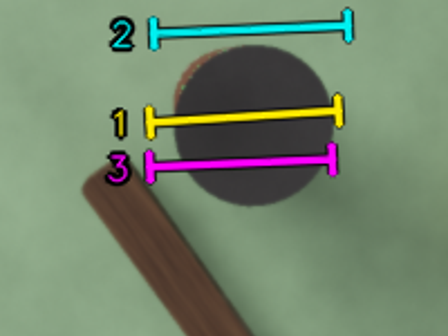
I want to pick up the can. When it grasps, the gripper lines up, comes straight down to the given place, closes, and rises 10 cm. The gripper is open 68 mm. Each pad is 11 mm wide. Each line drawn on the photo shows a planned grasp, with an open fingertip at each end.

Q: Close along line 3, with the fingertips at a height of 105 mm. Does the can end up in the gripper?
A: Yes.
